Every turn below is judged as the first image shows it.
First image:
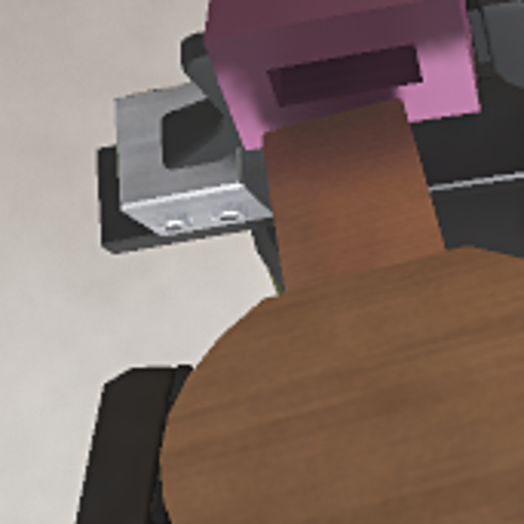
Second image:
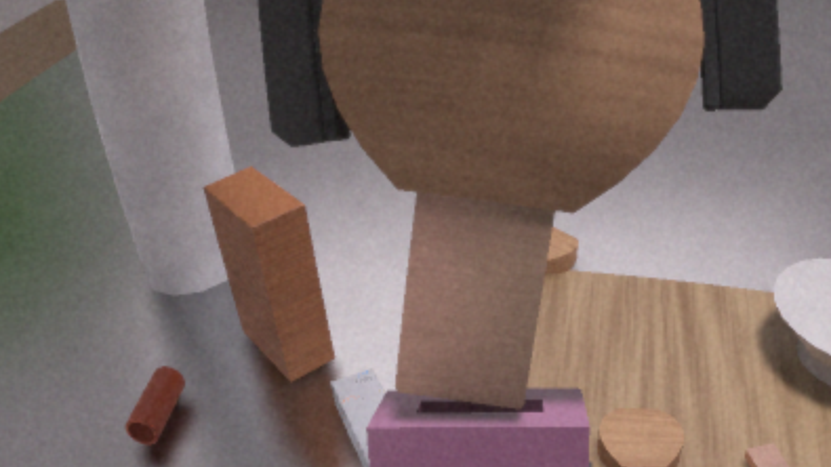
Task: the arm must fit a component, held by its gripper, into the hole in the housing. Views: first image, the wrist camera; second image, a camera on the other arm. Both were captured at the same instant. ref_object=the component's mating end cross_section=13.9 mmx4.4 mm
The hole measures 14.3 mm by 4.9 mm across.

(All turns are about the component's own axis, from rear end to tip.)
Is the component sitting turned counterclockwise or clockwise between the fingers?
counterclockwise
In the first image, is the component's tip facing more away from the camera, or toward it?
away
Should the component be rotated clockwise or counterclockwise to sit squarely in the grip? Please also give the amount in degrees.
clockwise, 7°
